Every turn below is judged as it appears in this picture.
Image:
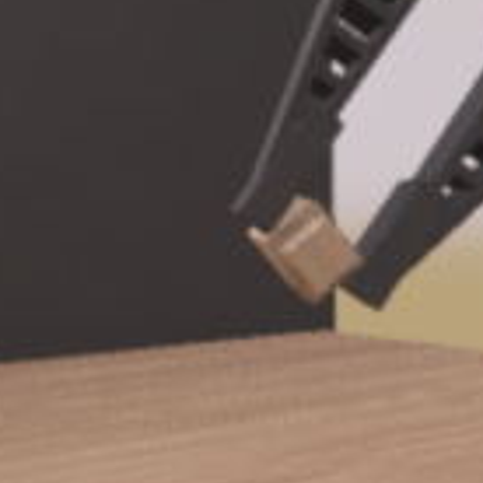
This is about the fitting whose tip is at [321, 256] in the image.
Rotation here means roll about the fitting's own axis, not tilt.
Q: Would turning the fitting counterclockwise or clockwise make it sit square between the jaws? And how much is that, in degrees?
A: 15° counterclockwise
